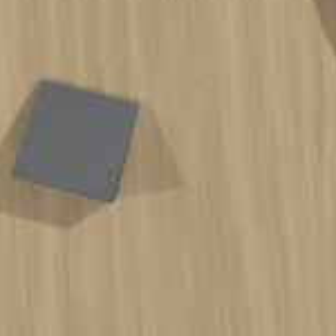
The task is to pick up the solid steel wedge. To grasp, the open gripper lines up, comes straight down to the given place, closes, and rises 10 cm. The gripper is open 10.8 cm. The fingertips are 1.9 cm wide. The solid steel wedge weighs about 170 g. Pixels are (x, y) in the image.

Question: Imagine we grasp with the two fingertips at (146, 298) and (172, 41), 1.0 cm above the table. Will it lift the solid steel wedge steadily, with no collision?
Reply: No
